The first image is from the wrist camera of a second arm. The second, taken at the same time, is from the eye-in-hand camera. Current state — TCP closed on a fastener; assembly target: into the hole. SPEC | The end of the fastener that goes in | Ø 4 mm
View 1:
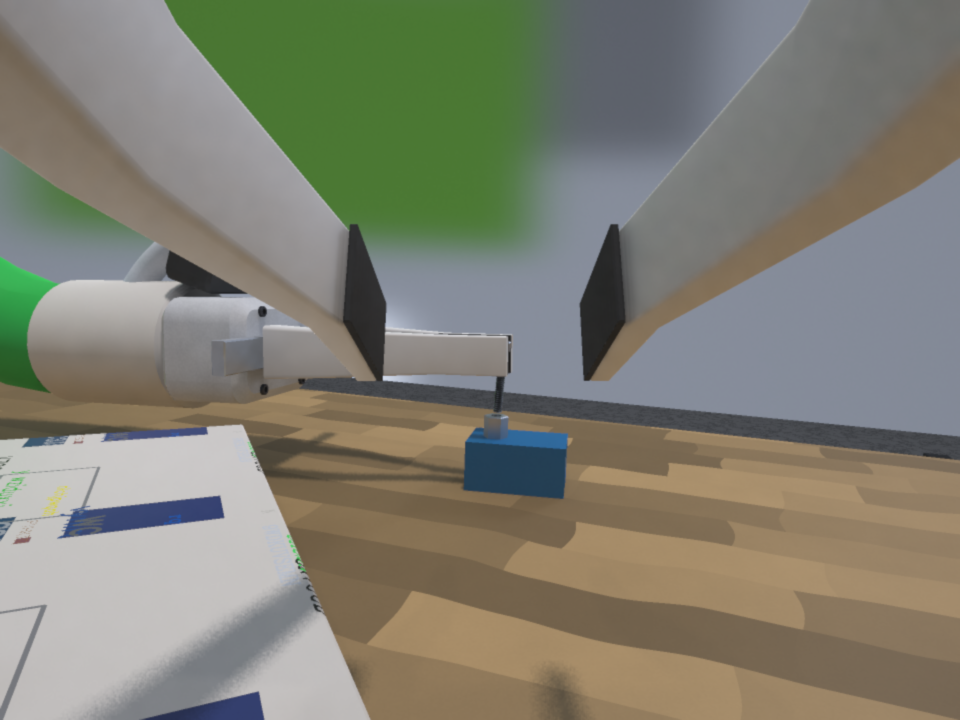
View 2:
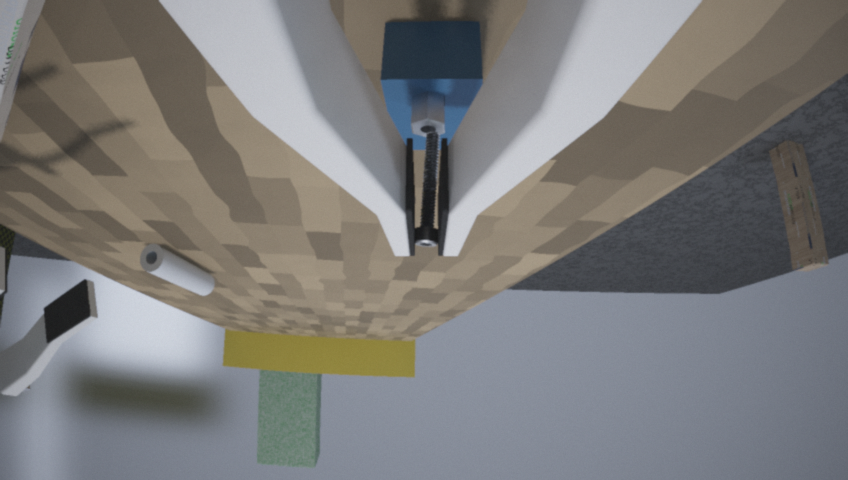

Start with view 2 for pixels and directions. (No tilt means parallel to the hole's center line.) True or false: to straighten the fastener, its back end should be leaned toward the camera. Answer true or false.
true
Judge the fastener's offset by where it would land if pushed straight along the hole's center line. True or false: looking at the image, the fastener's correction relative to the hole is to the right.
False
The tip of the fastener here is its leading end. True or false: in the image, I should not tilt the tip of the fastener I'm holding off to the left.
False
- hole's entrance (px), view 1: (496, 415)
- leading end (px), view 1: (497, 411)
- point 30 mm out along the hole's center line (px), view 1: (498, 346)
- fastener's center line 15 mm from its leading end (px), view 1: (500, 378)
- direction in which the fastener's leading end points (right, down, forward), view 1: [-0.09, 0.98, 0.18]
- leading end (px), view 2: (433, 134)
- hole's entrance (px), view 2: (428, 129)
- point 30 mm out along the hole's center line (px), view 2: (426, 232)
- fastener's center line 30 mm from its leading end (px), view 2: (426, 239)
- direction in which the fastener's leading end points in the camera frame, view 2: [0.07, -0.97, 0.22]
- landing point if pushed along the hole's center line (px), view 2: (433, 129)
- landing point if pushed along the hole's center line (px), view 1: (497, 414)
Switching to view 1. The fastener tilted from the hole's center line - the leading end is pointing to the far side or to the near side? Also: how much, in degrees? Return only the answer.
far side, 3.4 degrees
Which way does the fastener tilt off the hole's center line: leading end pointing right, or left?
left
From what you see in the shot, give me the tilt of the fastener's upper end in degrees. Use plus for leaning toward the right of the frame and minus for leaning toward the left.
3.2°
